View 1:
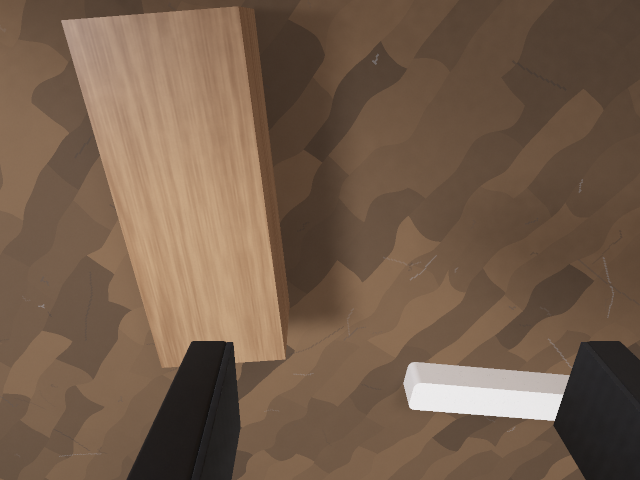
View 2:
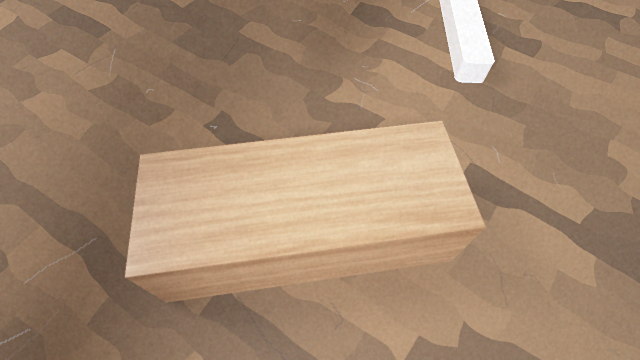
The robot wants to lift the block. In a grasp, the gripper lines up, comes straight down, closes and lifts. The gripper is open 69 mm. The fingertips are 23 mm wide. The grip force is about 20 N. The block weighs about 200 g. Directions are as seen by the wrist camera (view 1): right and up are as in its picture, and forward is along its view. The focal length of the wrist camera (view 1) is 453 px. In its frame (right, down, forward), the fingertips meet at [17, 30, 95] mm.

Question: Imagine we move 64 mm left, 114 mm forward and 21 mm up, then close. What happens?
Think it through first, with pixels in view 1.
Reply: Open fingertips: [142, 261] and [293, 261]
Their height above the table: 16 mm
Way in: clear.
The fingers overlap it by 27 mm from their tips.
Width at the pads: 56 mm
Once gripped, the pads press on it about 5° from head-on.
Weight: about 200 g
Center of mass: [205, 199], 32 mm horizontally from the middle of where it's gripped
The pads can hold that.
Answer: It's held firmly, and lifts cleanly.

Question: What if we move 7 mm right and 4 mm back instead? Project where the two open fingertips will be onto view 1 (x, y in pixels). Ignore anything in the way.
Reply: [270, 392] and [612, 391]
